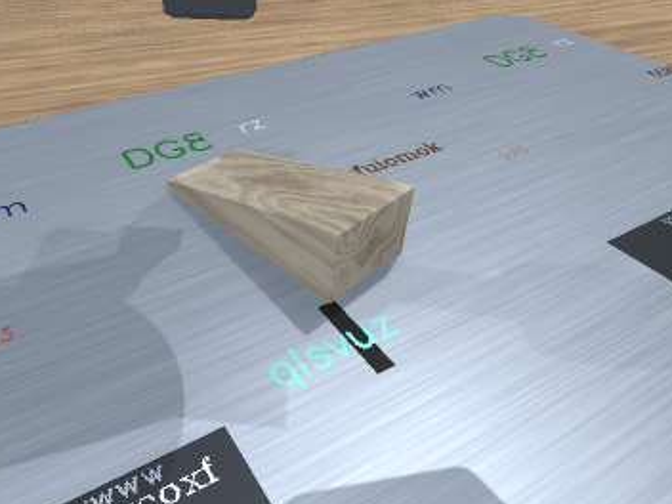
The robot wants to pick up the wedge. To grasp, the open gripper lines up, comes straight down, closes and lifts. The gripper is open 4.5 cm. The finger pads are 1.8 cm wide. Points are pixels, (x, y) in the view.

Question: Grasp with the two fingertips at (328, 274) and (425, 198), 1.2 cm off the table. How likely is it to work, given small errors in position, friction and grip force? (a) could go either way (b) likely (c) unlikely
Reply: b
